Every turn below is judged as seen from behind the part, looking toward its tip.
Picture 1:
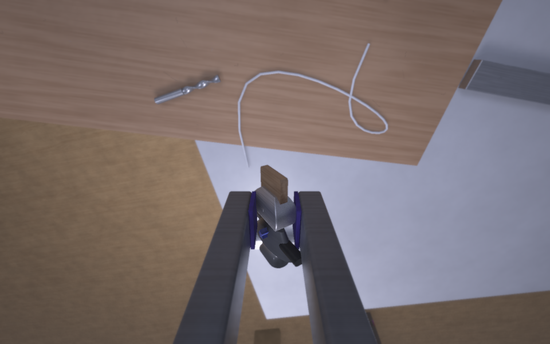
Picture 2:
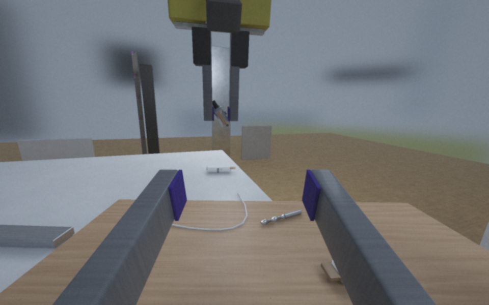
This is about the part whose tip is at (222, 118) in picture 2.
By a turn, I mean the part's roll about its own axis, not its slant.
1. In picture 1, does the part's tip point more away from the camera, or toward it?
toward
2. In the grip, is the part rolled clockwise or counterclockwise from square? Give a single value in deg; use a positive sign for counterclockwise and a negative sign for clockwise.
-31
